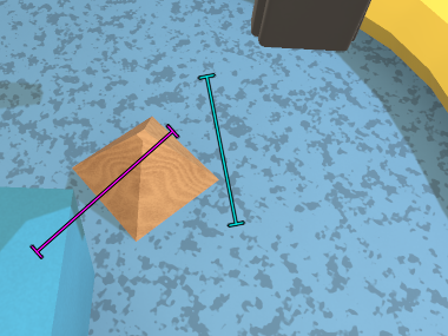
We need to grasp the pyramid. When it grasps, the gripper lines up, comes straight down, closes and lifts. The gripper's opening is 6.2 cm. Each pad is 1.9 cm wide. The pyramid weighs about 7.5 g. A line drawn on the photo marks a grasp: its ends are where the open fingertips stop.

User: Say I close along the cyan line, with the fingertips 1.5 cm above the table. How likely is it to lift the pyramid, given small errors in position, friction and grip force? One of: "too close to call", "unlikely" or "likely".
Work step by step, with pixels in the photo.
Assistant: Open fingertips: (206, 76) and (236, 224)
Way in: clear.
Between the pads: nothing. They close 0.6 cm to the side of it.
Answer: unlikely
